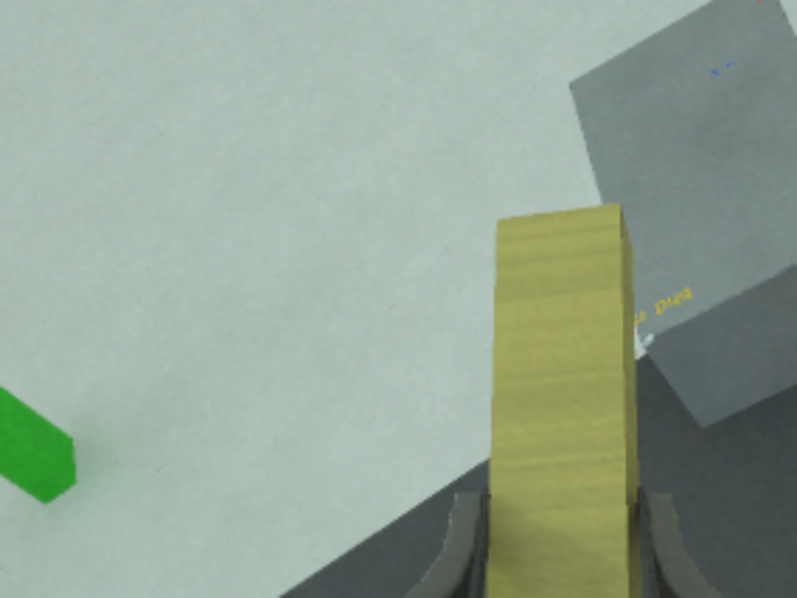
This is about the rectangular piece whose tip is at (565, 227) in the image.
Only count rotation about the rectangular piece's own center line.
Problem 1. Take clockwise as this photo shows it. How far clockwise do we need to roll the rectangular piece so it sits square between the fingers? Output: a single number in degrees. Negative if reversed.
11.9
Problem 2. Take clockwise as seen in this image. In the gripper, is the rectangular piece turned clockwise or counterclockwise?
Counterclockwise
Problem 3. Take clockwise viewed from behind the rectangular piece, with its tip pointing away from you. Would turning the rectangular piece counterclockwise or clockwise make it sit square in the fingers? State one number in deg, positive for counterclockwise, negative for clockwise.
-11.9
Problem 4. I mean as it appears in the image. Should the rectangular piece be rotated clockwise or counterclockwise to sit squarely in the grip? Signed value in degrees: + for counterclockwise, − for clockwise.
-11.9
